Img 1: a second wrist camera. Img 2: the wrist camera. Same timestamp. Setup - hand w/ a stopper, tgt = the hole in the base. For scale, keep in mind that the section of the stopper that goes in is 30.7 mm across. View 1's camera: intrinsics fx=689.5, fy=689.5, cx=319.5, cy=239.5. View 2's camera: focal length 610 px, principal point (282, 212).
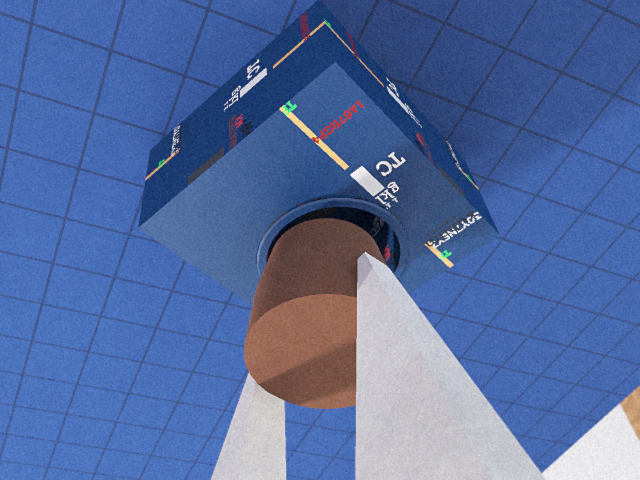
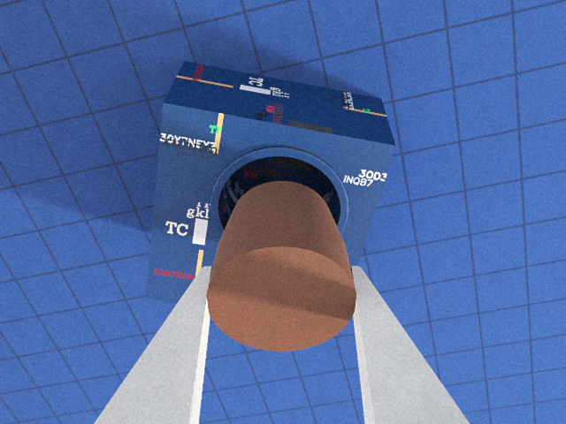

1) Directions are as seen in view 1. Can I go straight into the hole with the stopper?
Not yet. Swing the stopper's rear end 5° right and 3° farther from the camera, pivoting on its leading end. Move the stopper 1.9 mm right and 1.1 mm farther from the camera. Then slide it straight in.
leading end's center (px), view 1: (325, 262)
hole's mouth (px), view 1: (333, 260)
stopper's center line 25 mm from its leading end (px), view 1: (326, 343)
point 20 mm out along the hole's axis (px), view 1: (345, 324)
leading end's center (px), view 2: (281, 221)
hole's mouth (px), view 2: (279, 210)
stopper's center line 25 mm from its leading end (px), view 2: (281, 292)
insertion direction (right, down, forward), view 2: [0.02, -0.53, 0.85]
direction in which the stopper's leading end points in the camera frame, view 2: [0.00, -0.62, 0.79]
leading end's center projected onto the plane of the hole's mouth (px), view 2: (281, 217)
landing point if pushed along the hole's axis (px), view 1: (325, 258)
